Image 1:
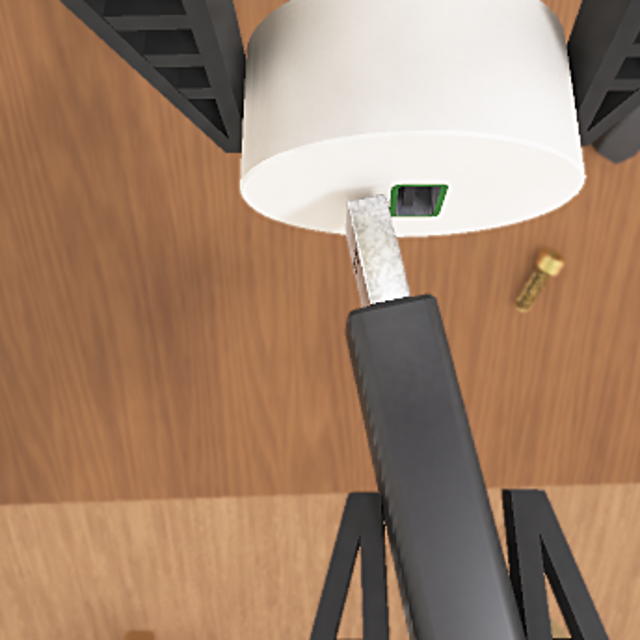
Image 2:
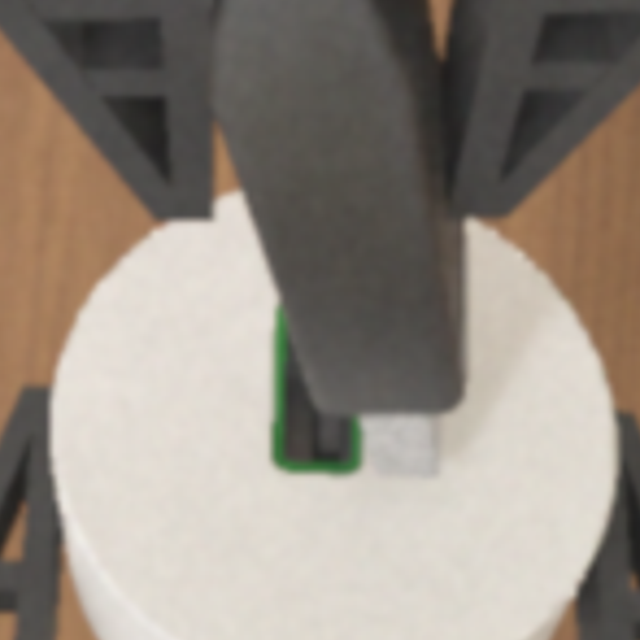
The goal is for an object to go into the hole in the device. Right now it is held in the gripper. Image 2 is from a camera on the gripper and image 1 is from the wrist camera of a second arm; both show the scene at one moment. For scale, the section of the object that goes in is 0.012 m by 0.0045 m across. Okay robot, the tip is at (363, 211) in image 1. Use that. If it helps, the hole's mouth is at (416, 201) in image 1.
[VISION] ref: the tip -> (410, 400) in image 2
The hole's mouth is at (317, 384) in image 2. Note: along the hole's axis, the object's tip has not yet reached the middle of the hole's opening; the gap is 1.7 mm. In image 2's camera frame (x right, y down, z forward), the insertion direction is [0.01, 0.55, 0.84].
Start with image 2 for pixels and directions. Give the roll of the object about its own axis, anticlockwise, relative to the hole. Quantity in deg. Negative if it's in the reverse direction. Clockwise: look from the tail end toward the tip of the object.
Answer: -3

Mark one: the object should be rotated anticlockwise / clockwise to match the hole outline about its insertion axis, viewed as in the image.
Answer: anticlockwise

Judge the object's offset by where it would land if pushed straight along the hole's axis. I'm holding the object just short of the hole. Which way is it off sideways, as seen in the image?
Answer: Right.

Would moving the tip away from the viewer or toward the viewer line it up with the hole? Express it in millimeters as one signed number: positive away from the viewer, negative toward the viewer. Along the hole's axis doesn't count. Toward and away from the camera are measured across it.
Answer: 0.7

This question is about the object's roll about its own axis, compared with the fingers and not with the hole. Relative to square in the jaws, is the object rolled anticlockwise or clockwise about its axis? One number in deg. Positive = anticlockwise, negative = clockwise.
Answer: -6
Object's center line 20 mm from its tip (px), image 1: (404, 383)
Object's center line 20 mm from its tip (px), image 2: (377, 260)
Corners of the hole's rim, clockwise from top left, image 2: (285, 307), (351, 310), (351, 465), (282, 462)
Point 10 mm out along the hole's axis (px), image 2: (326, 319)
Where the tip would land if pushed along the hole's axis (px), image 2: (408, 410)
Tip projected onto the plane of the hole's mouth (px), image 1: (363, 198)
